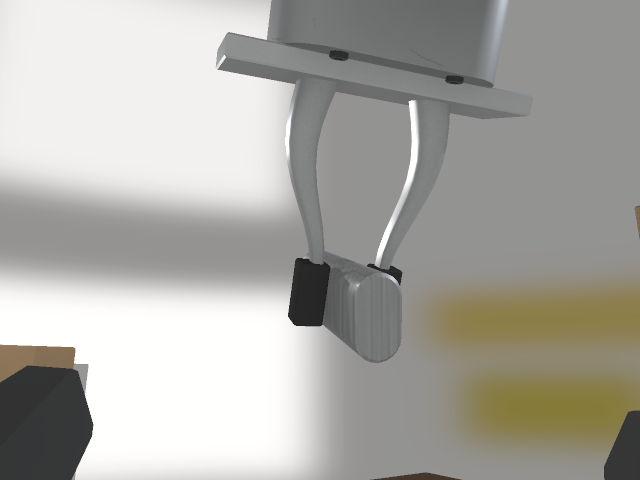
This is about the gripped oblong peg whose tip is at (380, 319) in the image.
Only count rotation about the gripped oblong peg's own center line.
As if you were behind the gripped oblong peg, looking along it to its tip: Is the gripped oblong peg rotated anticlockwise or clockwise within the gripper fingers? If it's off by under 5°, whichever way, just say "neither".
Clockwise
